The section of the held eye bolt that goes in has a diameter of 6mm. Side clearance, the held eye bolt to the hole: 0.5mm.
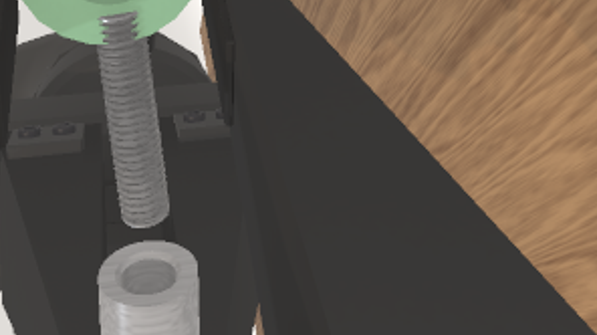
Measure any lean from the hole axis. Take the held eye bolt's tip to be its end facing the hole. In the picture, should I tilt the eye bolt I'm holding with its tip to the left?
Yes
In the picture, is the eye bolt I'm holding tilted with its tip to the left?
No
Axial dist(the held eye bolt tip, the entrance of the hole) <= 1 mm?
No
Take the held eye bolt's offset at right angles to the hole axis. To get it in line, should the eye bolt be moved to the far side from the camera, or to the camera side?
To the far side from the camera, 1 mm.
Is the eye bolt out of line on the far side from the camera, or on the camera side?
On the camera side, 1 mm.
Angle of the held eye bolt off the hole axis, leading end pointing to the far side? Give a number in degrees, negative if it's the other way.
0
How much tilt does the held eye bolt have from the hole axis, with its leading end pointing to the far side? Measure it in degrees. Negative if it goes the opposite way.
0
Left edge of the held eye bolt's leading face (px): (121, 217)
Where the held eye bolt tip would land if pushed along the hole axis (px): (148, 279)
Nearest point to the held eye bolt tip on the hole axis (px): (145, 206)
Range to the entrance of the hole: 13.0 cm
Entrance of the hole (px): (148, 272)
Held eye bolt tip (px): (146, 213)
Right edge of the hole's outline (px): (176, 269)
